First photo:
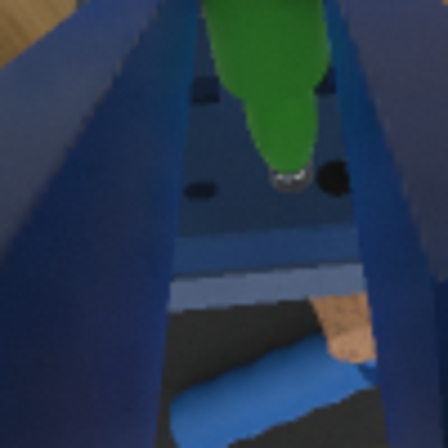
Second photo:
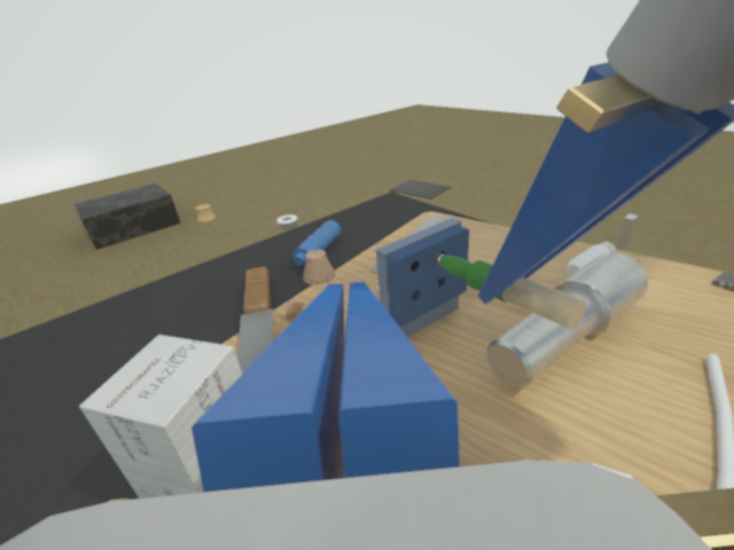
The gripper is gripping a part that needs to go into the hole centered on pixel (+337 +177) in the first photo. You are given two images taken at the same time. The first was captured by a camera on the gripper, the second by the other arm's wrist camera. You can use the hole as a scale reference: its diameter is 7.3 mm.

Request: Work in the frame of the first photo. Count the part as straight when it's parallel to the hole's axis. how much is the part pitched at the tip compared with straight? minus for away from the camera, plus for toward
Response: -3°
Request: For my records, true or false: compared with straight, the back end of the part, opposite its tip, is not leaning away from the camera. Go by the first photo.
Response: True
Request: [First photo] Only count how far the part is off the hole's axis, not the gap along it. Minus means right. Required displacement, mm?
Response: -7.3 mm
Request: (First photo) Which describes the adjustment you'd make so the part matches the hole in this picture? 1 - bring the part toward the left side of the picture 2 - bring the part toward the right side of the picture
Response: 2
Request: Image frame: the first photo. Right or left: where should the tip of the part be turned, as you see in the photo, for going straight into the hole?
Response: left
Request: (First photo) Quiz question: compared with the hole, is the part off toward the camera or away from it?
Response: Toward it
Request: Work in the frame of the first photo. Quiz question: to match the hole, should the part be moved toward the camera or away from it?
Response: Away from it
